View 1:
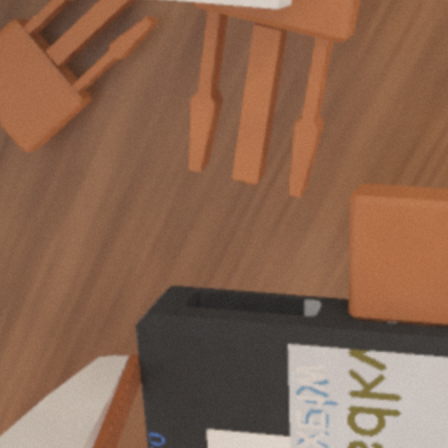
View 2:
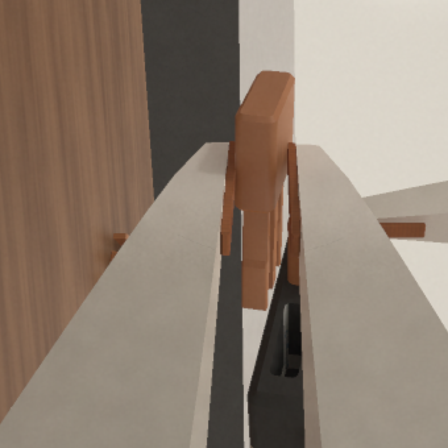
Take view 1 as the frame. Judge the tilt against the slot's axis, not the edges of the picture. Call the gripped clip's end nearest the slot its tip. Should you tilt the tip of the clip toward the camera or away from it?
toward
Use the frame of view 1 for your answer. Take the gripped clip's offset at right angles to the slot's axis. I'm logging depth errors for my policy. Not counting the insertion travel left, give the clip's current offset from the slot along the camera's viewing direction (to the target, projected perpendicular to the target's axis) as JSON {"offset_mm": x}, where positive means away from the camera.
{"offset_mm": 6.9}
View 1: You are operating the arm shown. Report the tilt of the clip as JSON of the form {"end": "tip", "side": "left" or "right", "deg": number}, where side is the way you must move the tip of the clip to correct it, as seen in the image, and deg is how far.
{"end": "tip", "side": "right", "deg": 10.3}
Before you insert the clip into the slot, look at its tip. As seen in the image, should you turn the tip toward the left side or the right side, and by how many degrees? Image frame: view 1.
The right side, 10.3 degrees
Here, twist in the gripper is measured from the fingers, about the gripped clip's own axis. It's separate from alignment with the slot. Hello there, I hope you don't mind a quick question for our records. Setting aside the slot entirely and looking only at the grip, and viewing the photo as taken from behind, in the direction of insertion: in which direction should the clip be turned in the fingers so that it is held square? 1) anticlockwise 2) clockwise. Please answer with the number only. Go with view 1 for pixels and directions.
1
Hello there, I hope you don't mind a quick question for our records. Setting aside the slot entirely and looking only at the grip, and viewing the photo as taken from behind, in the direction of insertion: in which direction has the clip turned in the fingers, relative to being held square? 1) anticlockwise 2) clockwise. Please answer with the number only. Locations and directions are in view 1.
2
